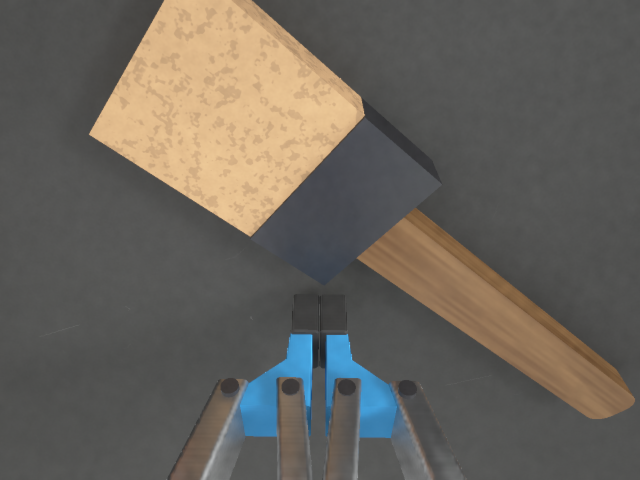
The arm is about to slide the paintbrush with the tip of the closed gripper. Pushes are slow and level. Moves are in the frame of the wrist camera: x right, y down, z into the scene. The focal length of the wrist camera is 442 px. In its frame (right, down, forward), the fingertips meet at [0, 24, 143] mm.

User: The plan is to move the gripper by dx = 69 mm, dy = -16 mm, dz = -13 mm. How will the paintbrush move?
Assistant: It slides, and turns counterclockwise by about 25° (seen from above).

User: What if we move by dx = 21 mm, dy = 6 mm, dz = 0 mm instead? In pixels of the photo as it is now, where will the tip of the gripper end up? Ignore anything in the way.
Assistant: [385, 330]

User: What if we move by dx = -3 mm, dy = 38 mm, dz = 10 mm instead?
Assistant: [310, 419]
